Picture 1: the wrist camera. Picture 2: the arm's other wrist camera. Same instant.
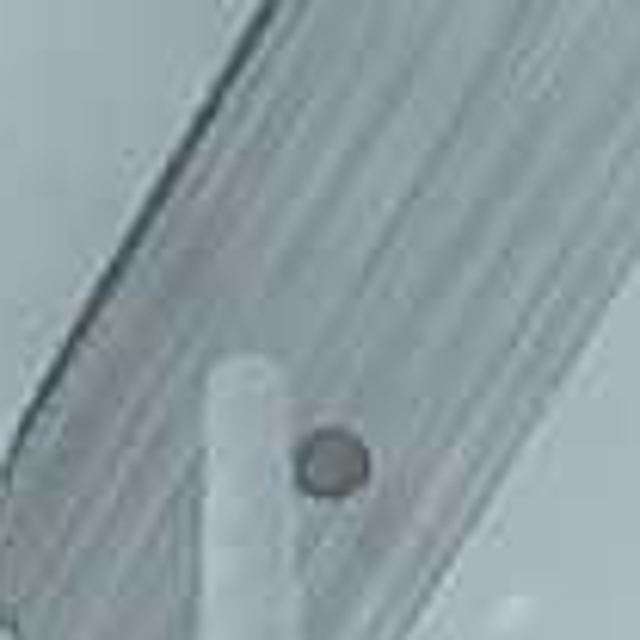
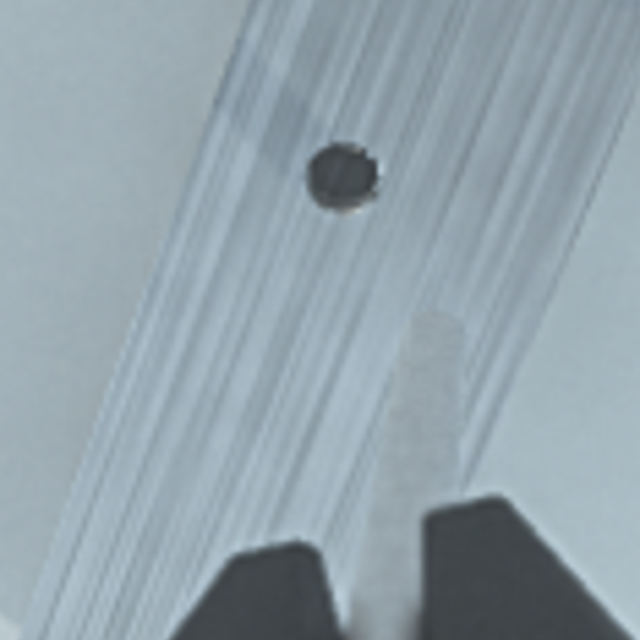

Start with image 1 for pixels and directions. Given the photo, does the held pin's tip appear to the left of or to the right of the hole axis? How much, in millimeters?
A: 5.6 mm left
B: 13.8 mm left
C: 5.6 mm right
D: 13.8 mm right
A

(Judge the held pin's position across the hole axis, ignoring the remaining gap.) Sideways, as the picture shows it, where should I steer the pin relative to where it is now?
Further right

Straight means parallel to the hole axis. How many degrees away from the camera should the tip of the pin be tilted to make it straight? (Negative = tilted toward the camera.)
4.5°

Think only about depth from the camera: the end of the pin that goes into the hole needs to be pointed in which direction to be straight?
Away from the camera

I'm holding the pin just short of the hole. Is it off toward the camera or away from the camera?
It's off toward the camera.

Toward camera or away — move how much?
10.7 mm away from the camera.

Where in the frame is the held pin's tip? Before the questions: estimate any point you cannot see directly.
[247, 386]

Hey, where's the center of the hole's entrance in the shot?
[330, 466]

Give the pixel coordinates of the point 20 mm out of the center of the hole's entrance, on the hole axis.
[339, 574]

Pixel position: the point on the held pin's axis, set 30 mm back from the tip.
[249, 604]

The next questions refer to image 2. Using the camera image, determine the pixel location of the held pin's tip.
[433, 340]

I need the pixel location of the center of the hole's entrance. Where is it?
[343, 178]

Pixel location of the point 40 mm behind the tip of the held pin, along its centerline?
[407, 551]

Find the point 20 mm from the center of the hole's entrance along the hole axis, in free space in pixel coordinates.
[326, 261]

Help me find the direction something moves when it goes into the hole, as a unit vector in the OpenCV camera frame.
[-0.09, -0.26, 0.96]

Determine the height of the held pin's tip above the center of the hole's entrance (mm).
12.4 mm

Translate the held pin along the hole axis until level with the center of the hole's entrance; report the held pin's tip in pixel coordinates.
[436, 285]

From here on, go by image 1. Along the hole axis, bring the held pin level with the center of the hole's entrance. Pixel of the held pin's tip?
[248, 331]

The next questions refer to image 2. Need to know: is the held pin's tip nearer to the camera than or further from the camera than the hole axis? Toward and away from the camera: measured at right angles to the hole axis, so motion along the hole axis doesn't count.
further
